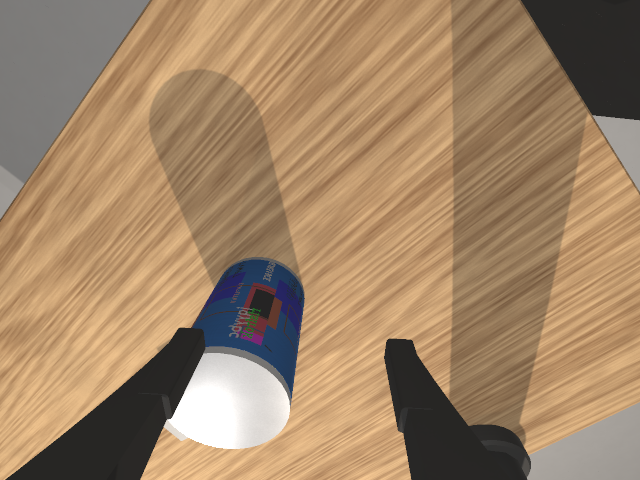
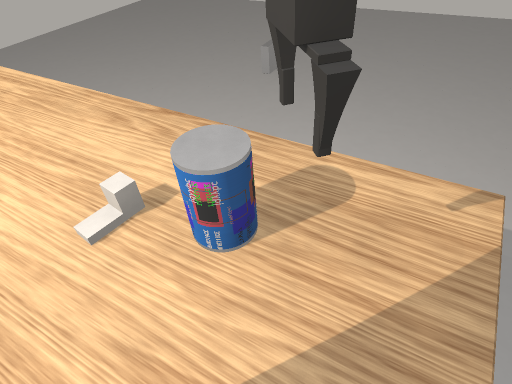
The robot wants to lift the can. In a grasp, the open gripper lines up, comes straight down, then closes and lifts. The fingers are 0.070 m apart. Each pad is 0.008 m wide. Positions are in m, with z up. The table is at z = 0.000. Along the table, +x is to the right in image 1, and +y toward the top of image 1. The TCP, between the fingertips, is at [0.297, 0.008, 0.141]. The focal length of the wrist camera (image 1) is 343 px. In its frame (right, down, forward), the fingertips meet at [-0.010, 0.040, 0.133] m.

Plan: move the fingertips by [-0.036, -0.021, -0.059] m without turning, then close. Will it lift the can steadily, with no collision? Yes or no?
No

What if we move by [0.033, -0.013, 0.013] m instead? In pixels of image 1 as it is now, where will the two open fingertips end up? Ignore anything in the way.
[285, 391] and [476, 401]
